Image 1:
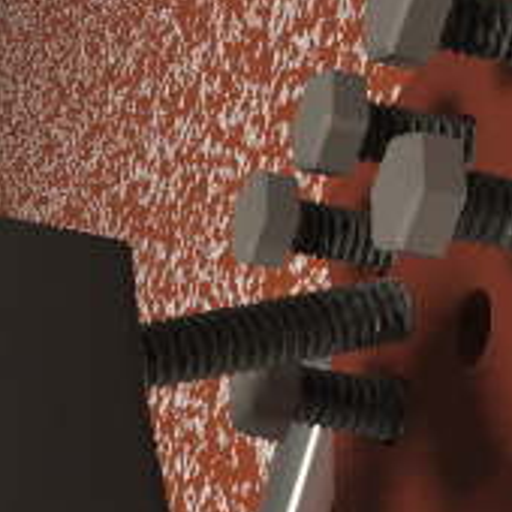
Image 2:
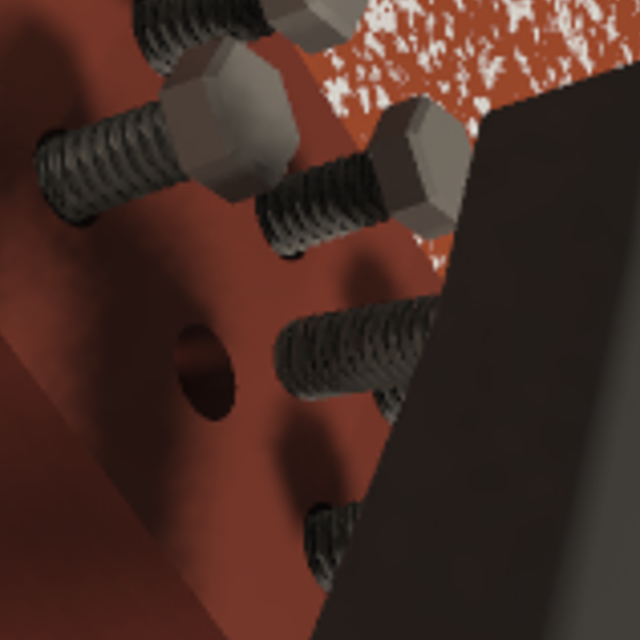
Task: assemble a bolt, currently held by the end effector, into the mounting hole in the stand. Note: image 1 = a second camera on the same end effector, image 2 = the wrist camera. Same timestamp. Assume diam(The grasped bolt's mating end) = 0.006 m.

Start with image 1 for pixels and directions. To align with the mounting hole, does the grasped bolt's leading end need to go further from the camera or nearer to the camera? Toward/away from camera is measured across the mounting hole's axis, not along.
Further

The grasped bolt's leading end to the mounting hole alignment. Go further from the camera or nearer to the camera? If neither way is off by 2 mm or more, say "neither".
neither

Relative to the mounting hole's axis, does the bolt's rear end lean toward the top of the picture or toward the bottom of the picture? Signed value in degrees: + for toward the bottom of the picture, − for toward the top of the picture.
19.3

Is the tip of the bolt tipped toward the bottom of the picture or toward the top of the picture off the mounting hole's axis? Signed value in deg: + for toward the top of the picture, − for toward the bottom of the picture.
19.3

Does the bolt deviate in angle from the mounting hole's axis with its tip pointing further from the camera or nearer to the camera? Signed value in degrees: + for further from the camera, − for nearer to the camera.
6.8

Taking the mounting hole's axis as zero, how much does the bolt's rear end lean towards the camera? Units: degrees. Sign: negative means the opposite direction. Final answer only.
6.8
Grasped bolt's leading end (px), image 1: (400, 308)
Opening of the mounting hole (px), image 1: (473, 327)
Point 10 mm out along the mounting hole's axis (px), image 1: (368, 307)
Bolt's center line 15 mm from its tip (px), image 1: (242, 338)
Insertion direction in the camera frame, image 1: [0.97, 0.19, 0.17]
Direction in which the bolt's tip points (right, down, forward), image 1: [0.95, -0.15, 0.28]
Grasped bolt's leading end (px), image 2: (303, 359)
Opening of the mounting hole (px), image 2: (206, 372)
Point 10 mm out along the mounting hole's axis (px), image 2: (325, 332)
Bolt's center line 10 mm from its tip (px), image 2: (400, 343)
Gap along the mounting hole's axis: 7.6 mm
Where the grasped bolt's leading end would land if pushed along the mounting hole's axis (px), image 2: (213, 388)
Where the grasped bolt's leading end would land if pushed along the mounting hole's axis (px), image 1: (480, 323)

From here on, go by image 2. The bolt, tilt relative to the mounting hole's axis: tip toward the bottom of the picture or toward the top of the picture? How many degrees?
5.7° up

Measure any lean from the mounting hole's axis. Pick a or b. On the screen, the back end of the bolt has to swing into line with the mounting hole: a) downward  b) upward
b
